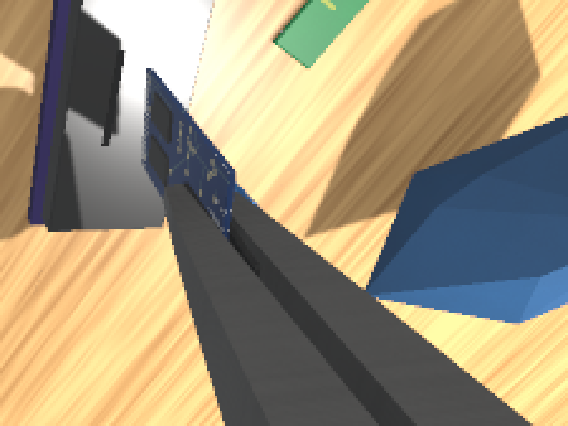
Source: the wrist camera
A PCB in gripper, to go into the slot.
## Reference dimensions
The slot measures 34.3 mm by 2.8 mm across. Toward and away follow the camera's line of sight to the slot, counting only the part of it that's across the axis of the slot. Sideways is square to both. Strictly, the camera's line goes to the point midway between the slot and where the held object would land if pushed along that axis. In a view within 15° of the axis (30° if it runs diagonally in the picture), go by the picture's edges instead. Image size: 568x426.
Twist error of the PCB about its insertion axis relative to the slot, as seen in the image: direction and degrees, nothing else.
counterclockwise 7°
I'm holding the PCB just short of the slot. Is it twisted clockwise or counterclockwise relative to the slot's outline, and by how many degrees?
Counterclockwise, 7 degrees.
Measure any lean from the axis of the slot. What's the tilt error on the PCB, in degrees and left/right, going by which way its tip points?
3° right
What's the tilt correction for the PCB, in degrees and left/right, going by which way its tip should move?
3° left
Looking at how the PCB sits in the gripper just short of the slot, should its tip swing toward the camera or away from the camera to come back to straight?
Its tip should swing 3° toward the camera.
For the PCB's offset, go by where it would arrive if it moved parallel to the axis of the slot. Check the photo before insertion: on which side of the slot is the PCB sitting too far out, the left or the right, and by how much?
The right, 5 mm
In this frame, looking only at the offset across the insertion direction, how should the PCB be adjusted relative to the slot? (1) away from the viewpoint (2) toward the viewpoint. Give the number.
2
